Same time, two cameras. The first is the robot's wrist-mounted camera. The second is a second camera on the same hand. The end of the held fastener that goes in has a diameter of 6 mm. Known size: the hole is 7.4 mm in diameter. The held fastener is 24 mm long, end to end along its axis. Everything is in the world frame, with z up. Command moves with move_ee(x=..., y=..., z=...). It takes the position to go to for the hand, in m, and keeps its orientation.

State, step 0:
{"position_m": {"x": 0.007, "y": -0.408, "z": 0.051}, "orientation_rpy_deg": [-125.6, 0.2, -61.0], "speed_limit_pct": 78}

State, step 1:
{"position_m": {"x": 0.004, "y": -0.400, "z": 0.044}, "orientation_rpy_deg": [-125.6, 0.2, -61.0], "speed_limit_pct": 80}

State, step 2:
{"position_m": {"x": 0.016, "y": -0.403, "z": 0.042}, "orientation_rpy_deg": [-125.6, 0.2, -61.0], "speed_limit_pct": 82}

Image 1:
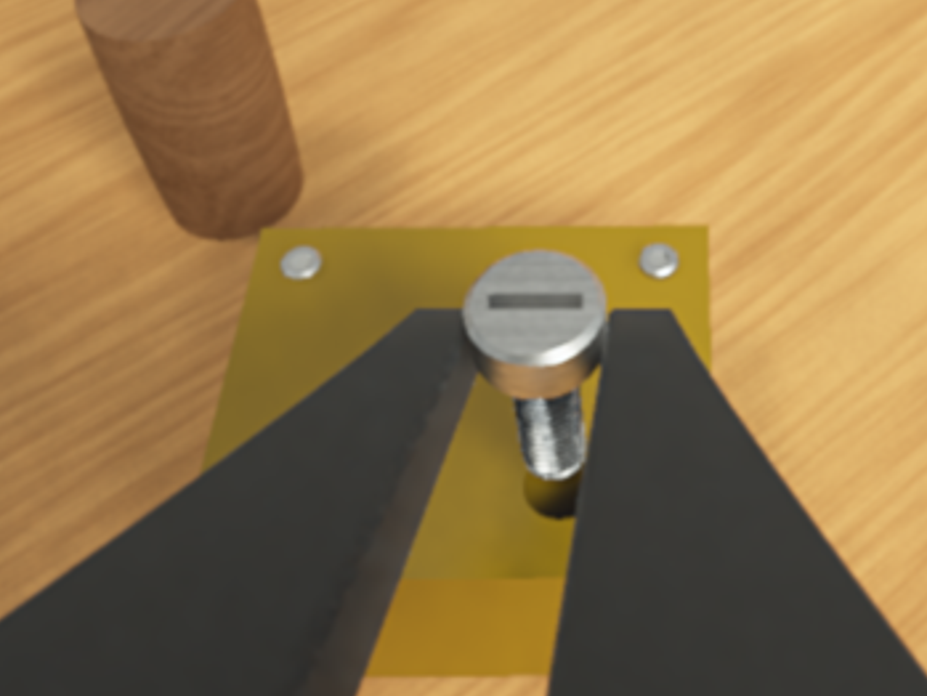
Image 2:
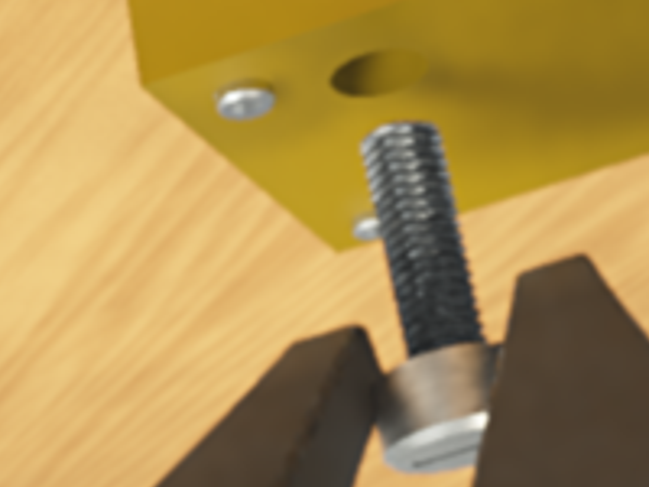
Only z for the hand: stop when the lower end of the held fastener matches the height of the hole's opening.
move_ee(x=0.016, y=-0.403, z=0.037)
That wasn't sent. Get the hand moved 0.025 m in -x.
move_ee(x=-0.009, y=-0.403, z=0.042)
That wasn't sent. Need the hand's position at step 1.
{"x": 0.004, "y": -0.400, "z": 0.044}
